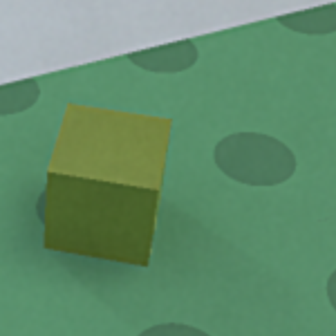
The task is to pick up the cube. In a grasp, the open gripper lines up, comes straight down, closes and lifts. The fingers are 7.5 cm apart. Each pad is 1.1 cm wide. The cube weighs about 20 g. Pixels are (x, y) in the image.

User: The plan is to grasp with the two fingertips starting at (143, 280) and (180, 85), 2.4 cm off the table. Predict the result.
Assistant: It's held firmly, and lifts cleanly.
